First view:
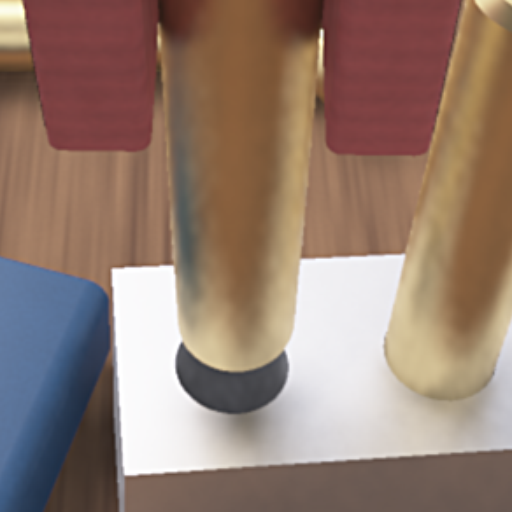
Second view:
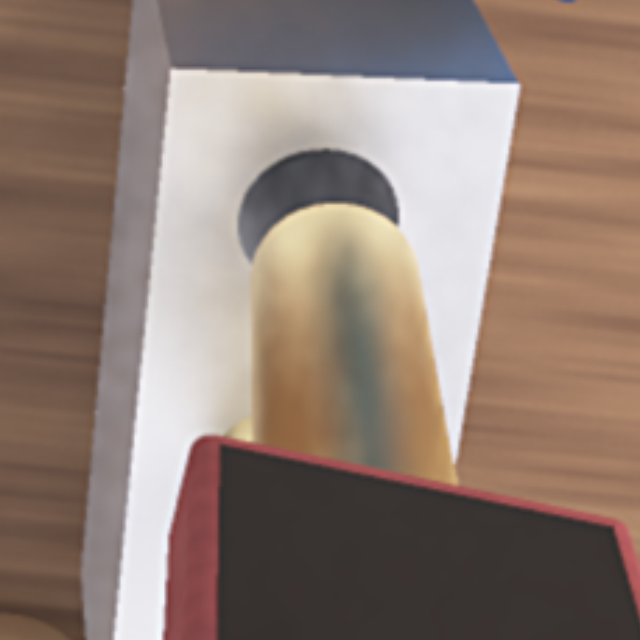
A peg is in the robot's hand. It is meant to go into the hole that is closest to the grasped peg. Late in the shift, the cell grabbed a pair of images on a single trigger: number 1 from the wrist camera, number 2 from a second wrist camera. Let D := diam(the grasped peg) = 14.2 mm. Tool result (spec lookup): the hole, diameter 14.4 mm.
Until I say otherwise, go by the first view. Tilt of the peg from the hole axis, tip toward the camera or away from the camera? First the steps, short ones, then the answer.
If it were straight, the peg would be seen about 36° from end-on
It's seen about 28° from end-on
Its back end leans 36 - 28 = 8° toward the camera, so its tip points away from the camera
Answer: away
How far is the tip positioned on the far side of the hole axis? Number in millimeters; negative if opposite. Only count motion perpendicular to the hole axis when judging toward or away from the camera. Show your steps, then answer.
The first view: tip at (235, 323), hole at (231, 364)
The second view: tip at (334, 272), hole at (318, 221)
Let g be the gap along the axis, d the offset away from the first view's camera, and s the offset to the right in the first view
s ≈ 0.0 mm
In the first view it looks 4.9 mm out along the axis: 0.56 g + 0.83 d = 4.9
In the second view it looks 0.0 mm across the axis (right is positive): 0.84 d - 0.54 s = 0.0
Solving: g = 8.8 mm, d = 0.0 mm
Answer: 0.0
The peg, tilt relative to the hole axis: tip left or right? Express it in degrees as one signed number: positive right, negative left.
2
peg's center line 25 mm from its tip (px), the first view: (237, 211)
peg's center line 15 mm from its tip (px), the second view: (342, 360)
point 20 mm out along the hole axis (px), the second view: (356, 346)
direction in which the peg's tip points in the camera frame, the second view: [0.08, -0.32, 0.94]
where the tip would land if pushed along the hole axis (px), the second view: (318, 220)
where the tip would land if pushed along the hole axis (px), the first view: (231, 363)
